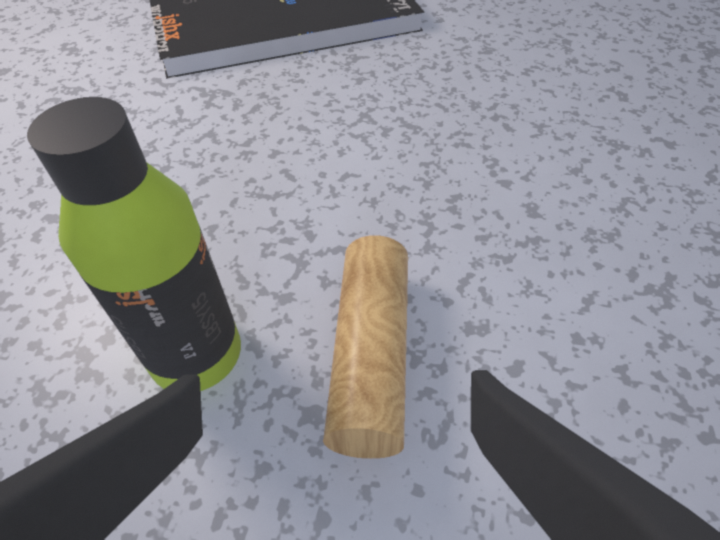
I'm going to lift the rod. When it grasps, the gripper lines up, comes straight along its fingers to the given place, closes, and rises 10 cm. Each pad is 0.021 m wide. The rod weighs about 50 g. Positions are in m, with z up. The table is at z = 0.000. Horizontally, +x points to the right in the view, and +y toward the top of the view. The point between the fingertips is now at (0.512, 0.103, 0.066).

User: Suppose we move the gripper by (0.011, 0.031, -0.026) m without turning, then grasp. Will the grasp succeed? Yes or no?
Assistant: No

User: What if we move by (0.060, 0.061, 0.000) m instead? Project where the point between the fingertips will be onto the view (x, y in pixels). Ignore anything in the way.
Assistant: (491, 258)

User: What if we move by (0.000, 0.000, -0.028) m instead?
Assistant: (339, 437)

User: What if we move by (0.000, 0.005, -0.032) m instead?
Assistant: (340, 429)

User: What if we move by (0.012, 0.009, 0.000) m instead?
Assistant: (373, 379)

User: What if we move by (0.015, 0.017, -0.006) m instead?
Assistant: (380, 364)

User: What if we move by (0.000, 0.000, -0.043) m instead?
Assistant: (341, 452)

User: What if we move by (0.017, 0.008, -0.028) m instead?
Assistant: (384, 415)

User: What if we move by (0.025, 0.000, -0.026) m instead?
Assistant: (407, 434)
